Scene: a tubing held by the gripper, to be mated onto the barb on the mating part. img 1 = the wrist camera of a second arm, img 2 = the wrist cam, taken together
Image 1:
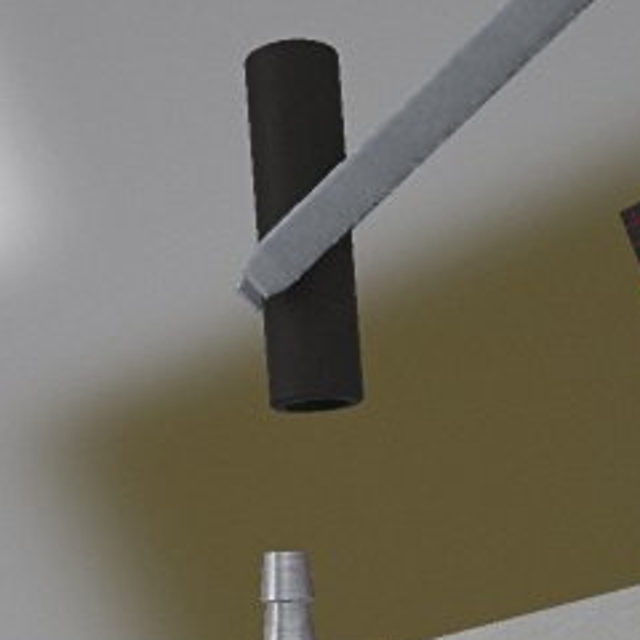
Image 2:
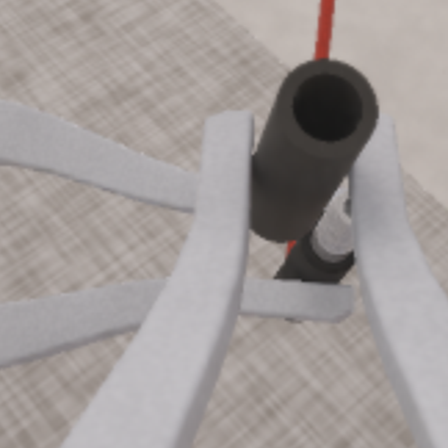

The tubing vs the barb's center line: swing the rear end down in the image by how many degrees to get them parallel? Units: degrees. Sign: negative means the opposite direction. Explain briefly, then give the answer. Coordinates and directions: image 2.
Leading end at (279, 202)
30 mm back along its center line: (325, 112)
If it were straight, that would be at (314, 122)
The difference has a component of 10.1 px up in the image
At about 11.62 px/mm, that's 10.1 / 11.62 = 0.9 mm
Its rear end leans asin(0.9 / 30) = 2° that way, so its leading end points down in the image
Answer: 2

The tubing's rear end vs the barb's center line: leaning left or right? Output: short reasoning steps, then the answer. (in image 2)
Leading end at (279, 202)
30 mm back along its center line: (325, 112)
If it were straight, that would be at (314, 122)
The difference has a component of 10.5 px right
At about 11.86 px/mm, that's 10.5 / 11.86 = 0.9 mm
Its rear end leans asin(0.9 / 30) = 2° that way, so its leading end points left
Answer: Right

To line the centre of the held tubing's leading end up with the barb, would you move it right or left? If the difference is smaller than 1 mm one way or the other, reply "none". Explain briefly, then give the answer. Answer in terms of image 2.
Leading end at (279, 202), barb at (355, 207)
Gap along the axis ≈ 13.0 mm
Pushed straight on, it lands at (268, 227)
Its miss has a component of 87.3 px left
Scale that way ≈ 8.63 px/mm
Offset = 87.3 / 8.63 = 10.1 mm
Answer: Right

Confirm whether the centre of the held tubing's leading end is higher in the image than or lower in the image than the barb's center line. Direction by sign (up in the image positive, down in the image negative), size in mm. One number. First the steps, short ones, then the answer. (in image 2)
Leading end at (279, 202), barb at (355, 207)
Gap along the axis ≈ 13.0 mm
Pushed straight on, it lands at (268, 227)
Its miss has a component of 21.7 px down in the image
Scale that way ≈ 8.75 px/mm
Offset = 21.7 / 8.75 = 2.5 mm
Answer: -2.5
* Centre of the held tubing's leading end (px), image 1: (317, 405)
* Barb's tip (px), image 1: (286, 552)
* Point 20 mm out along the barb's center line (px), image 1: (277, 350)
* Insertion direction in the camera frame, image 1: [0.04, 1.00, 0.02]
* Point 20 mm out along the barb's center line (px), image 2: (385, 164)
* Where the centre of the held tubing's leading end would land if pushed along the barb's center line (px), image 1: (323, 548)
